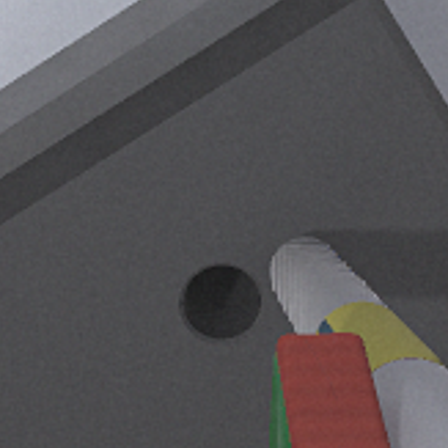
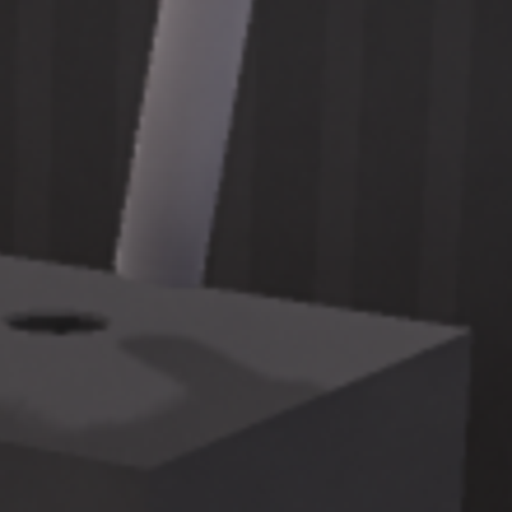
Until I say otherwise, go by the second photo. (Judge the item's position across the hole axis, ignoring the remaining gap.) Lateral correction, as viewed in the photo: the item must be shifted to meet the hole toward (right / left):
Left
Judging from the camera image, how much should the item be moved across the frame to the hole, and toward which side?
13.0 mm toward the left
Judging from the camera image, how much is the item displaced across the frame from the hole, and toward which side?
13.0 mm toward the right
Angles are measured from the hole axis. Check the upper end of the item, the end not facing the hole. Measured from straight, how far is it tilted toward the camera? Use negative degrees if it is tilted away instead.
-3.9°
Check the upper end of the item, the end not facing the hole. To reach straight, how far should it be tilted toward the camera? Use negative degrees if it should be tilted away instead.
3.9°
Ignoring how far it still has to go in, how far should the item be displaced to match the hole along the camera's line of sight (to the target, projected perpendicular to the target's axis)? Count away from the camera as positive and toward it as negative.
+8.0 mm
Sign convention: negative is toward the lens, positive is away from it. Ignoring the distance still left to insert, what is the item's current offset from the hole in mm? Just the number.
-8.0
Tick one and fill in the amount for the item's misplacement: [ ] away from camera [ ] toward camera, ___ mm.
Toward camera, 8.0 mm
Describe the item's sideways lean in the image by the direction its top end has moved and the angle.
Right, 8.2°
